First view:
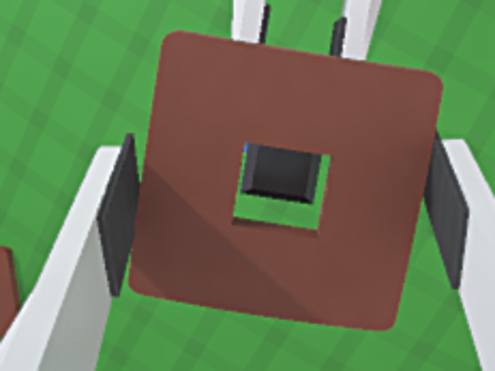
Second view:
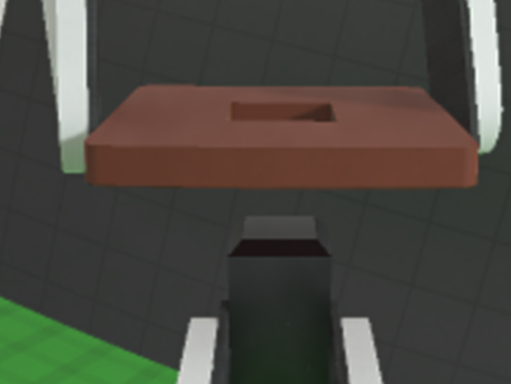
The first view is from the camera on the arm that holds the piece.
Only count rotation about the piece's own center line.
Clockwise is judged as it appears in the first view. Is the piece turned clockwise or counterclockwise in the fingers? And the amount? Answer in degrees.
Clockwise, 11 degrees
